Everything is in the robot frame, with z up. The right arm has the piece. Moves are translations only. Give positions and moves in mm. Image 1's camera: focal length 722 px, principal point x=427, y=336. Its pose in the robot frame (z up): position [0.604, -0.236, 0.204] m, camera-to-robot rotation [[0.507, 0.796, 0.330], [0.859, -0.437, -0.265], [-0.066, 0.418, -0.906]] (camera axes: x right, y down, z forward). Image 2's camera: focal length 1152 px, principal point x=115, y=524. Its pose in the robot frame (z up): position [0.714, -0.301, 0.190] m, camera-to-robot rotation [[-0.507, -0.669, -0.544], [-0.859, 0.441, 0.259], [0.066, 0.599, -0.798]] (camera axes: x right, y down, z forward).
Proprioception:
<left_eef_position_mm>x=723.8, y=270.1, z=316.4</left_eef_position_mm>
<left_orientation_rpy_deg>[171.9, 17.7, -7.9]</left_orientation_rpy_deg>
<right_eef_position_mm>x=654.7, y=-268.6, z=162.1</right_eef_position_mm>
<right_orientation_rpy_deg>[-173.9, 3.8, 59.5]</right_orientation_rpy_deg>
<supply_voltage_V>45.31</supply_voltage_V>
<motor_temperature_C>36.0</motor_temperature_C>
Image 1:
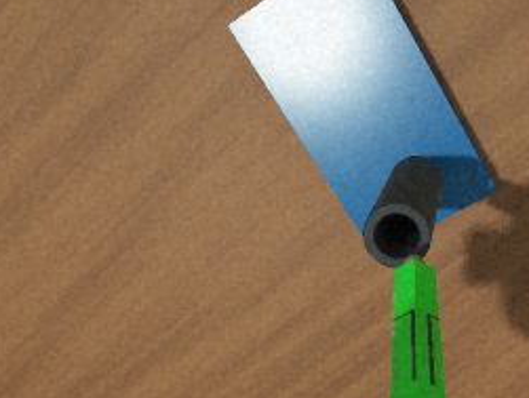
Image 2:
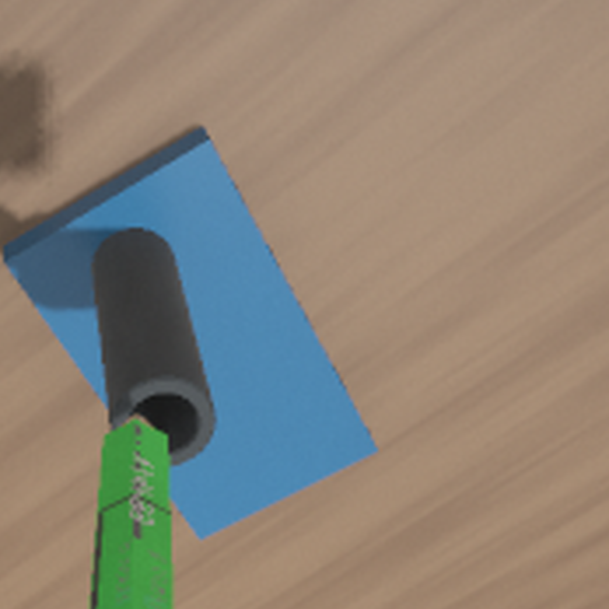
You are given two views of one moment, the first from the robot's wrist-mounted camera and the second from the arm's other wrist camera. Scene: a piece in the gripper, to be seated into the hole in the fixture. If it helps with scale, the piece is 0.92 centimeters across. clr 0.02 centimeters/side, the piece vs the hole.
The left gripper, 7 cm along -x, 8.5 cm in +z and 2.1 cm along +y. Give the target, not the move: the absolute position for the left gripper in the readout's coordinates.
x=653.8, y=291.1, z=401.4

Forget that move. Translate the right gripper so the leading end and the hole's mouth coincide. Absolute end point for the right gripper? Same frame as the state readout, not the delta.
x=650.0, y=-270.3, z=159.5
